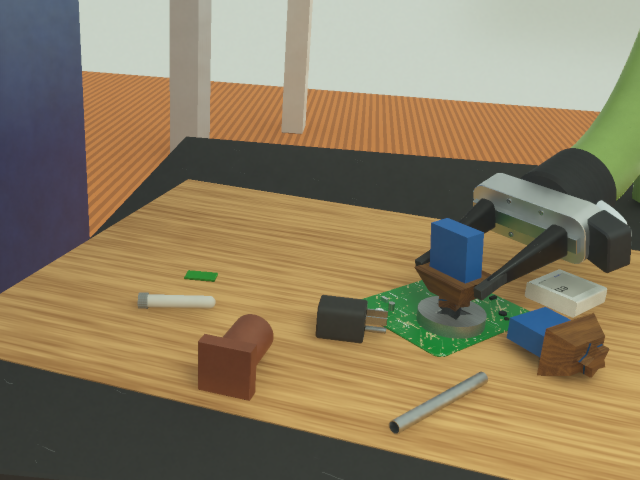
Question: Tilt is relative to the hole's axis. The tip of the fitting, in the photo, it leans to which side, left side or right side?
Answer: right

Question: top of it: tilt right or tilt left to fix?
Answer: right

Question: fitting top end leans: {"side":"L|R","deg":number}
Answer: {"side":"L","deg":5}

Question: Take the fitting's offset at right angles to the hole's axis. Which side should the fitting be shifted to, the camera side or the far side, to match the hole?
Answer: The camera side, 3.5 mm.

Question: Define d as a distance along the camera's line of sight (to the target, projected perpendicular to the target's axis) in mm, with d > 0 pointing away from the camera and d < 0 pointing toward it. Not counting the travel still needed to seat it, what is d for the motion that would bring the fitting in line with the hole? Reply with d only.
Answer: -3.5

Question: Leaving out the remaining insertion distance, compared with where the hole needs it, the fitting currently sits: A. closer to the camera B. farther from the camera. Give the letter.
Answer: B
